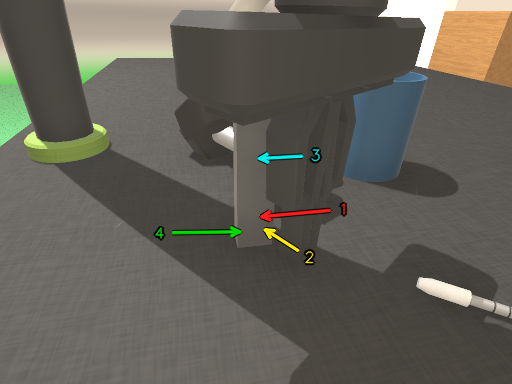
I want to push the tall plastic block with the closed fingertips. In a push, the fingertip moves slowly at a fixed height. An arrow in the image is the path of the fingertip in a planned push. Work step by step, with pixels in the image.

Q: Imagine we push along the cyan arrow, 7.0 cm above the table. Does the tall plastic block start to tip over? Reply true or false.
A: Center of mass: (254, 182)
Path: (301, 156) to (259, 158)
The push is 7.0 cm up, and the edge of the base is 1.3 cm past the center of mass.
Tipping takes table friction over about 0.2, and most tables have more.
Answer: true
